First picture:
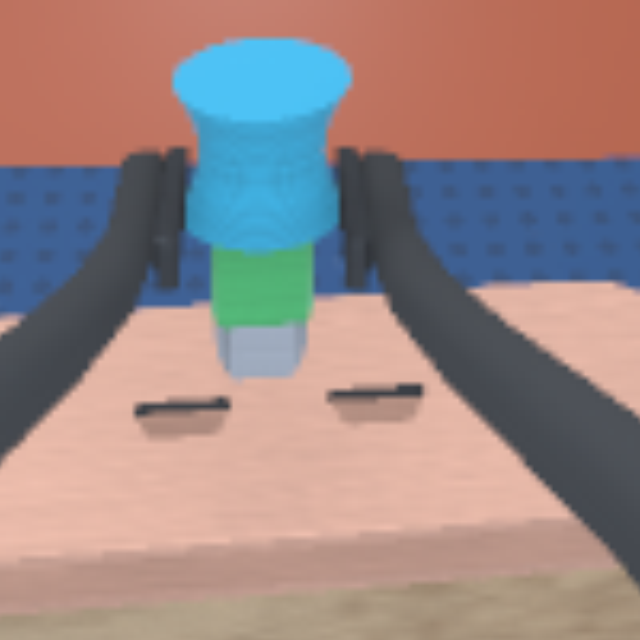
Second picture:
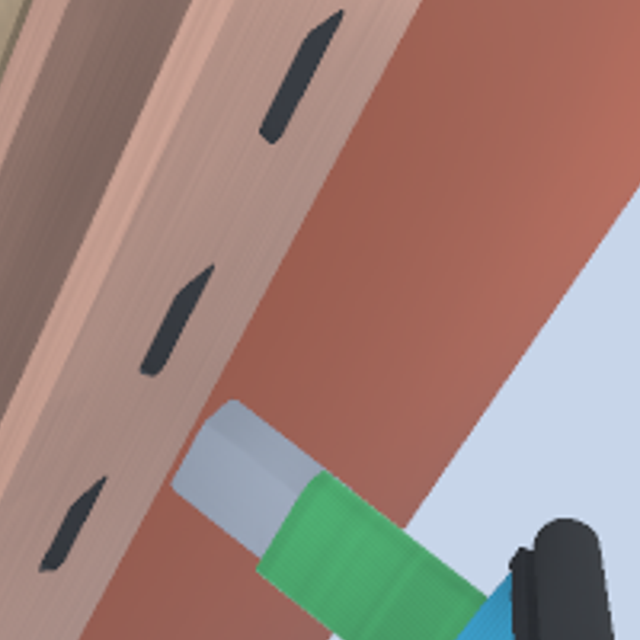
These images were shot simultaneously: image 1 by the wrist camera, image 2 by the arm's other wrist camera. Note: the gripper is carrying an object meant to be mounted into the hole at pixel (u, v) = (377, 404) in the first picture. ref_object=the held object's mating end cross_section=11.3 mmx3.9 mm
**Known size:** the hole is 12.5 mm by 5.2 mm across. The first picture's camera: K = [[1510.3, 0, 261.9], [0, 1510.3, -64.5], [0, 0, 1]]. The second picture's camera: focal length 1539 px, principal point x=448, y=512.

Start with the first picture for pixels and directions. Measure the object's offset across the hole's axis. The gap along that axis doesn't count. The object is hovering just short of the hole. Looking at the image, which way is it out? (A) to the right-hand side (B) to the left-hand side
B
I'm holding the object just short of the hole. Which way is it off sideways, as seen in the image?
Left.
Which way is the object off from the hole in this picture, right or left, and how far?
Left, 14.8 mm
